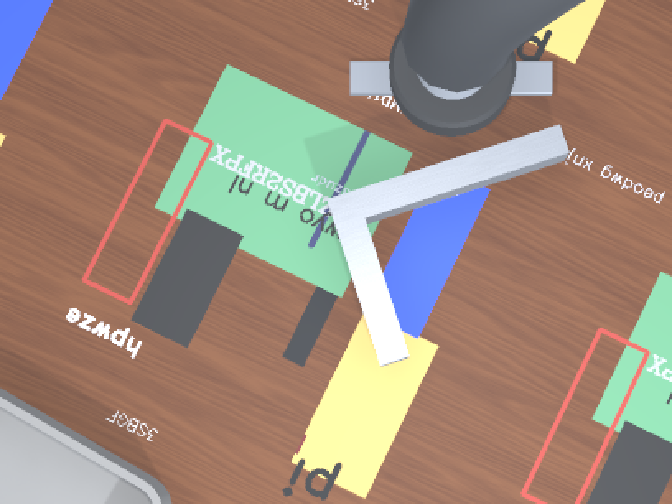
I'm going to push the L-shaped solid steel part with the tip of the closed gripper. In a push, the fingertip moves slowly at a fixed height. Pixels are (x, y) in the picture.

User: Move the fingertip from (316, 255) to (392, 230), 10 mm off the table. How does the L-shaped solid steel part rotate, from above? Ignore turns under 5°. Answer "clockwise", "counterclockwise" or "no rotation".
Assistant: no rotation
